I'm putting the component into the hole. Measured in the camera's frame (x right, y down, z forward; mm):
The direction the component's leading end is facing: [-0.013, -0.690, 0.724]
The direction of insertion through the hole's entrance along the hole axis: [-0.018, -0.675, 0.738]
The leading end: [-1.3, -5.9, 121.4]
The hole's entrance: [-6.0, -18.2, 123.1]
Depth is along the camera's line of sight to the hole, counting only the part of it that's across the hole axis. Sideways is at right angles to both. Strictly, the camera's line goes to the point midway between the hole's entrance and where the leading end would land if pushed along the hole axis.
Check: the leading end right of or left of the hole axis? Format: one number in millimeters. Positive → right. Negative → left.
4.7

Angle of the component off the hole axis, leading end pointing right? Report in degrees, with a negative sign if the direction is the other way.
0

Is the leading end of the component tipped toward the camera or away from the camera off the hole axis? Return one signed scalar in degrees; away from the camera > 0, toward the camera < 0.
-1

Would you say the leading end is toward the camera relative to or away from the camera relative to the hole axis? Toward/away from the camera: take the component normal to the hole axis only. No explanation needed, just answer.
away
